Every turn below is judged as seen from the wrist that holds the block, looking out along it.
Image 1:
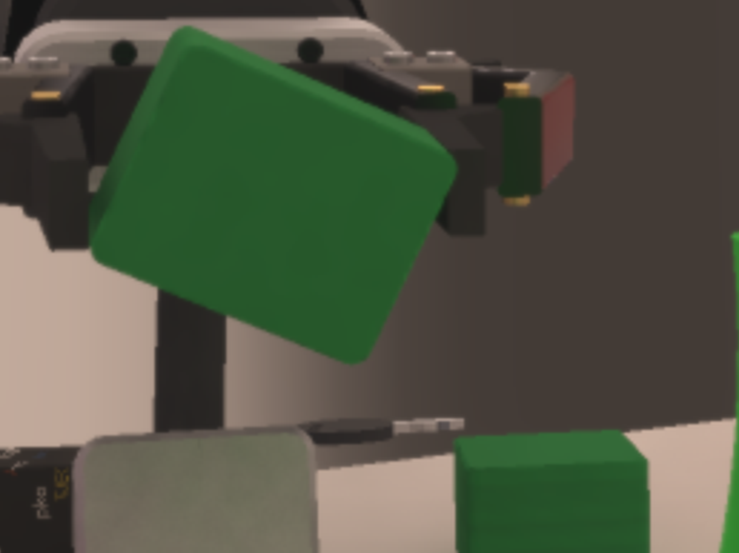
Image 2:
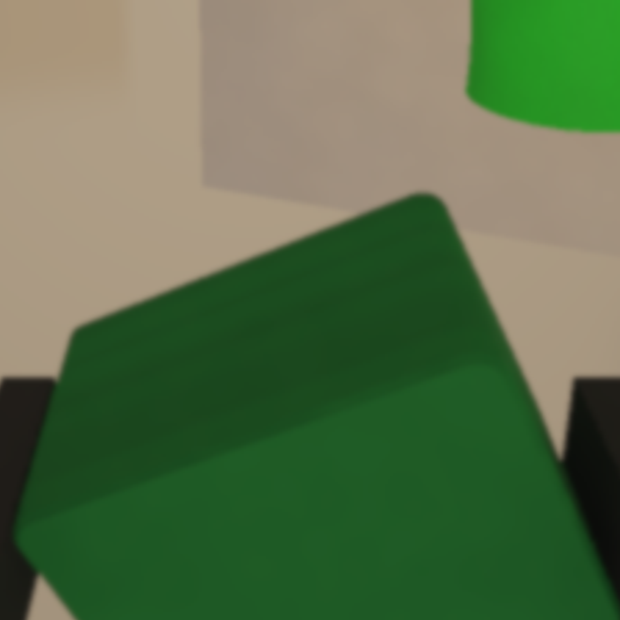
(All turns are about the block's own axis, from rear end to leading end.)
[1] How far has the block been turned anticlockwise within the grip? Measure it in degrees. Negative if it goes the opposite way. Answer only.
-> 25
